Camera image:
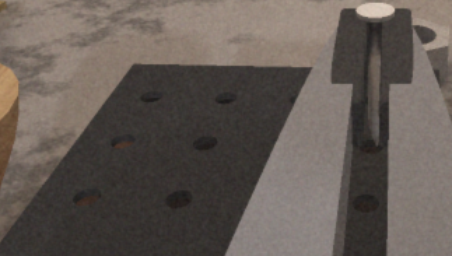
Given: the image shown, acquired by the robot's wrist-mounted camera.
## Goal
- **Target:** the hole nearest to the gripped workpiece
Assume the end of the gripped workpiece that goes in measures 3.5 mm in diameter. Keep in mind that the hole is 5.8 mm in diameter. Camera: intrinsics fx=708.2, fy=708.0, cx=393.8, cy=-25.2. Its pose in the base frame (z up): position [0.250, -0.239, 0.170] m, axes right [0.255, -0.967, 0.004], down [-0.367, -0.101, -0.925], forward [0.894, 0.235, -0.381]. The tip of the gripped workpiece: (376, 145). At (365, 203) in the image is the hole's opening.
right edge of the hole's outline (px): (379, 203)
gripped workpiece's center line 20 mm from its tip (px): (376, 62)
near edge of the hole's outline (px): (365, 212)
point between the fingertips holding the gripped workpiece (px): (376, 27)
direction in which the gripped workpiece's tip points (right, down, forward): [0.00, 0.94, 0.35]
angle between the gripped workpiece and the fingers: 90 degrees
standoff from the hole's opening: 11.2 mm
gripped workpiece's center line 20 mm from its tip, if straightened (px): (376, 64)
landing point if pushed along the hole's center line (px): (377, 187)

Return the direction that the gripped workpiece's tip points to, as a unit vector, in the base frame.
[-0.03, -0.01, -1.00]

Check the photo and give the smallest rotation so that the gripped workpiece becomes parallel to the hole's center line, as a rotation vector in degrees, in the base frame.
[1, -2, 0]

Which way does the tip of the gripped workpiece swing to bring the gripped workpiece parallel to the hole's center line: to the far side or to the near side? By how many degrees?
2 degrees to the far side

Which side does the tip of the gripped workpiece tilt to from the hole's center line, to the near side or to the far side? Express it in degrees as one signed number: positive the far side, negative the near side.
-2

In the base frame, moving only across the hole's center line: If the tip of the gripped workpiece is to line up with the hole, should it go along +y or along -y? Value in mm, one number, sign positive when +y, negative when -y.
0.9

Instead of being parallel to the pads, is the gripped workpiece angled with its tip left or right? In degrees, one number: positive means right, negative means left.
0

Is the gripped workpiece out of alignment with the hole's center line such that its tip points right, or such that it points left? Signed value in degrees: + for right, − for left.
0

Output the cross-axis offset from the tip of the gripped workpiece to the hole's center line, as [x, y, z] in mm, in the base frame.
[-5.7, 0.9, 0.0]

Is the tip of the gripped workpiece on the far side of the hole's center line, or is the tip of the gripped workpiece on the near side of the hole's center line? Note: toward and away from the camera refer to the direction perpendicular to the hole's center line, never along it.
far side

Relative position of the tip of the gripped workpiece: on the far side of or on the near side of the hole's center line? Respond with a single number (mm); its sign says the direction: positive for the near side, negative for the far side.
-5.2
